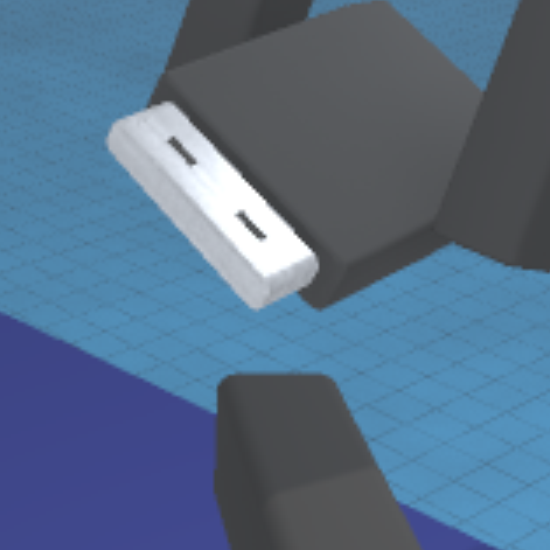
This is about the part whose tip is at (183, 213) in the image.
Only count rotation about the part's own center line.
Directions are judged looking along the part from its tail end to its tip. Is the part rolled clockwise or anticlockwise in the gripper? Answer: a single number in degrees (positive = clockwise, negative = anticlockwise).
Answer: -23.5

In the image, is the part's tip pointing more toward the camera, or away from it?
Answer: Toward

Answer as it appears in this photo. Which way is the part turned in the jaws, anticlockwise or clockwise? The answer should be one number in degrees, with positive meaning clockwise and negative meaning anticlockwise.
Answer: +23.5

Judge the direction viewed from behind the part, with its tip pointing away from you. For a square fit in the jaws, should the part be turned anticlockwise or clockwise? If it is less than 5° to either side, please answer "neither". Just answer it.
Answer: Clockwise

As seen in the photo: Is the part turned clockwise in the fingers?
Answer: Yes
